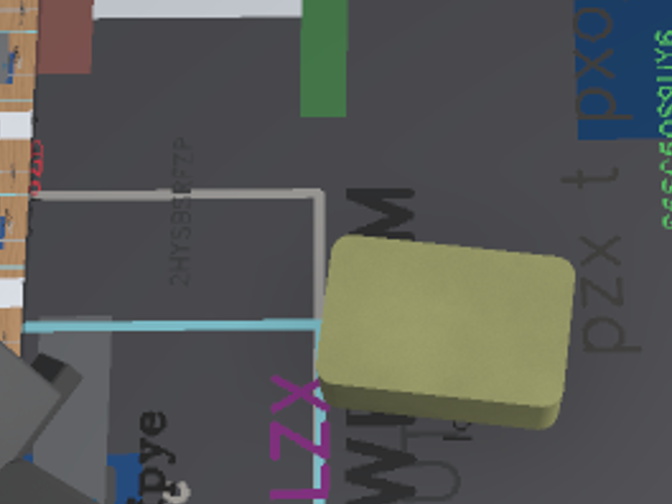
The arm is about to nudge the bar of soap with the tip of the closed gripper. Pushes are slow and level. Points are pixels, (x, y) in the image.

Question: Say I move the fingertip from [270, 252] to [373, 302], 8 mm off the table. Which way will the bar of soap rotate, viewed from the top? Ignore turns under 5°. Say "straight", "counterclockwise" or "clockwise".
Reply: straight
